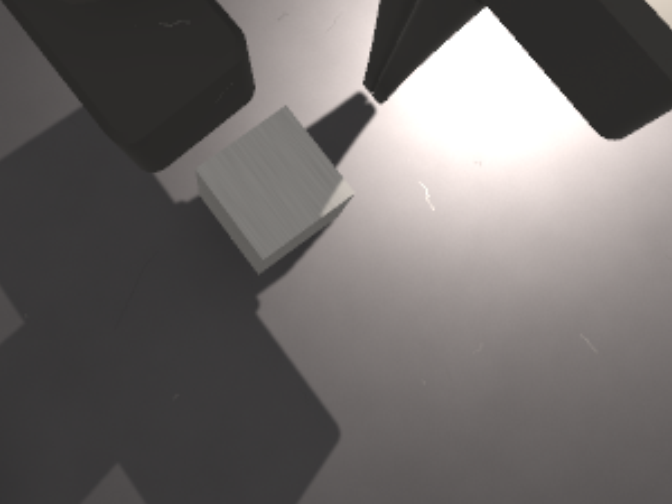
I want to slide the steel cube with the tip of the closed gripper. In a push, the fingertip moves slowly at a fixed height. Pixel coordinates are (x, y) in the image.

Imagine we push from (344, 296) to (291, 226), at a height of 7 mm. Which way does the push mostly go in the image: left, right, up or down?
up

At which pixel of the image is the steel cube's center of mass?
(271, 193)

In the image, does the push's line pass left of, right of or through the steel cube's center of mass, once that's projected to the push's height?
Through it

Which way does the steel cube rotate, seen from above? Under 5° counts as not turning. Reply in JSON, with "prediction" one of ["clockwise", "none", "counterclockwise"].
{"prediction": "none"}
